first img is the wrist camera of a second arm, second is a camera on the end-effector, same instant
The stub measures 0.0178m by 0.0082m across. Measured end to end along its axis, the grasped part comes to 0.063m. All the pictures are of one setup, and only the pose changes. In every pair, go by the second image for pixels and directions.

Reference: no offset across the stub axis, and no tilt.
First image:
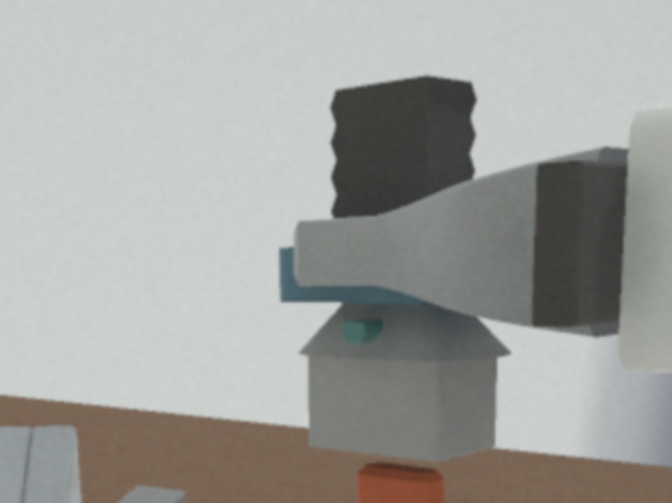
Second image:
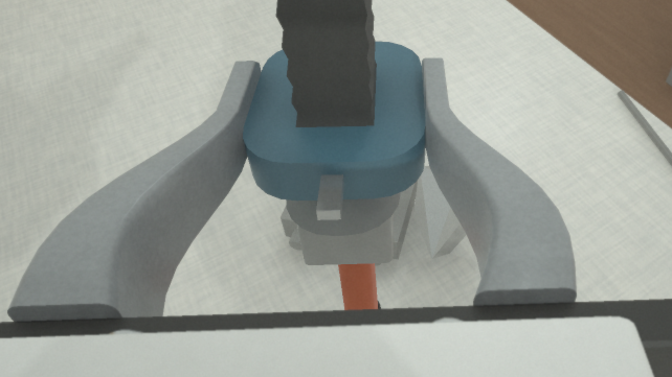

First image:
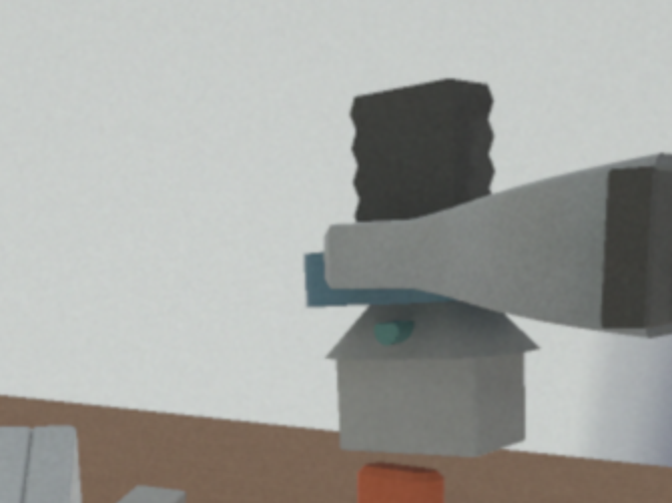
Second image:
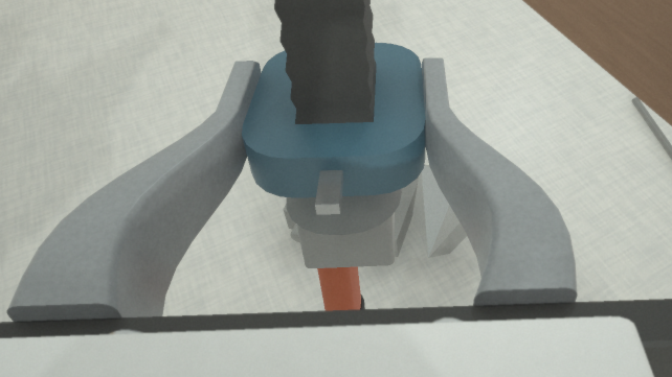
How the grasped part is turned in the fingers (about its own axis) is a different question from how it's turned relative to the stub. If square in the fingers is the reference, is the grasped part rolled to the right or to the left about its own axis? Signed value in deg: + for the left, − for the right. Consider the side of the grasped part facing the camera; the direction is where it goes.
0
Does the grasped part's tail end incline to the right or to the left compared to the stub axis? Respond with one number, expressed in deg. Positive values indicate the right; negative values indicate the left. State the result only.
0
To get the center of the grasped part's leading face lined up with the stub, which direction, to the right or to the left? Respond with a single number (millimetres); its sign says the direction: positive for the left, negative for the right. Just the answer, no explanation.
5.2
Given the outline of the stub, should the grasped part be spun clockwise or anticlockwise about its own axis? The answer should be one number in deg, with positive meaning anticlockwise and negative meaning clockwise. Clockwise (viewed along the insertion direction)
-4
